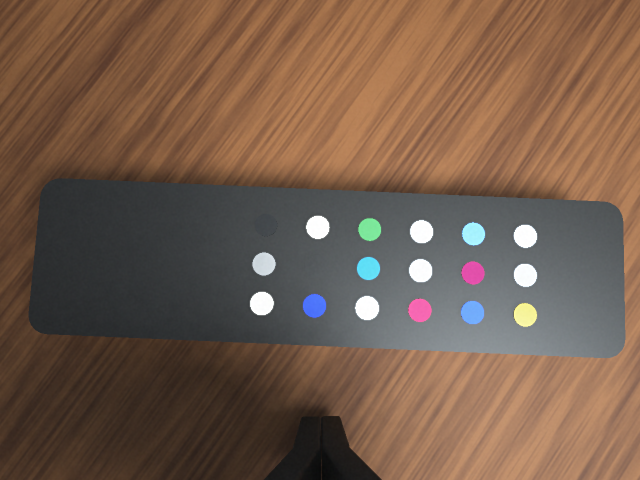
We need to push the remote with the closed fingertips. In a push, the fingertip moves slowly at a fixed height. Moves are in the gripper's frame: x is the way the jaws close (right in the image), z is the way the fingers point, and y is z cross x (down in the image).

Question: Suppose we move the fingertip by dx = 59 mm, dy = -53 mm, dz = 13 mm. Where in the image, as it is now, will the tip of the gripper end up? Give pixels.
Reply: (492, 270)

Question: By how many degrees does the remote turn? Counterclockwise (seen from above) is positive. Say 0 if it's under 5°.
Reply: 18
